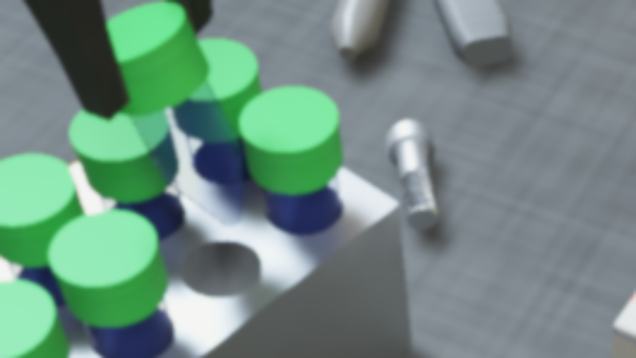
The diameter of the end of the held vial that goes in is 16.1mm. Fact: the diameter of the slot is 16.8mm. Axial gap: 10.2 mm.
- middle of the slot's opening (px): (222, 268)
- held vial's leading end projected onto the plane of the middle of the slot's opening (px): (241, 257)
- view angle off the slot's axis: 45 deg
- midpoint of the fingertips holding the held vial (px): (153, 68)
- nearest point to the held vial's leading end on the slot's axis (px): (212, 232)
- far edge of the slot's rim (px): (215, 240)
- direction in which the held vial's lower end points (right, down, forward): [0.26, 0.66, 0.70]
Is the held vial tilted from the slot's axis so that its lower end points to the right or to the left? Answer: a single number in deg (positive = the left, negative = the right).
-13
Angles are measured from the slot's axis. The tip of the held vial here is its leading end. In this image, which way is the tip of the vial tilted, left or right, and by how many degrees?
Right, 13 degrees
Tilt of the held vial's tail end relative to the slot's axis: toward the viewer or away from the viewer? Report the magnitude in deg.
12 deg away
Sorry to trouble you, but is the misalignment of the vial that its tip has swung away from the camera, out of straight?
No
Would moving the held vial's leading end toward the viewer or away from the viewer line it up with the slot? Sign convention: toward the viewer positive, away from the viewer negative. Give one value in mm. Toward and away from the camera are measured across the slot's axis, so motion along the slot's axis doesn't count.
2
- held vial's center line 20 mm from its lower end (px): (189, 138)
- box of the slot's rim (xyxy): [180, 239, 262, 298]
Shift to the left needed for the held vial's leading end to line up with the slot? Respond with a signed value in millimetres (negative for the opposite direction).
4
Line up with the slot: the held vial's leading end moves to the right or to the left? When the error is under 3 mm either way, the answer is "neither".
left
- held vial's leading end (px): (233, 221)
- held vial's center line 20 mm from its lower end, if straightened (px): (215, 143)
